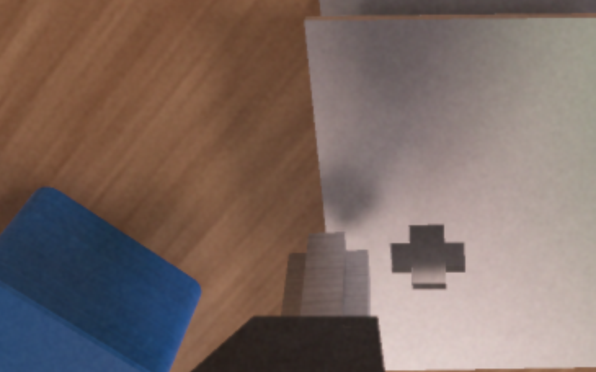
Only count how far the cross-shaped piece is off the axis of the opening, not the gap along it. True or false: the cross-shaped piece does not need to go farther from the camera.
False
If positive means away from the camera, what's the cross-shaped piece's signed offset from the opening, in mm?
-2 mm
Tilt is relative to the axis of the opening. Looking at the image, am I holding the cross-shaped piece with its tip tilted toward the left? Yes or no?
Yes
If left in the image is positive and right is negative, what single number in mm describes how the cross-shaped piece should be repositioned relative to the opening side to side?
-12 mm
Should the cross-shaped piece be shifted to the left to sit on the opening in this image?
No
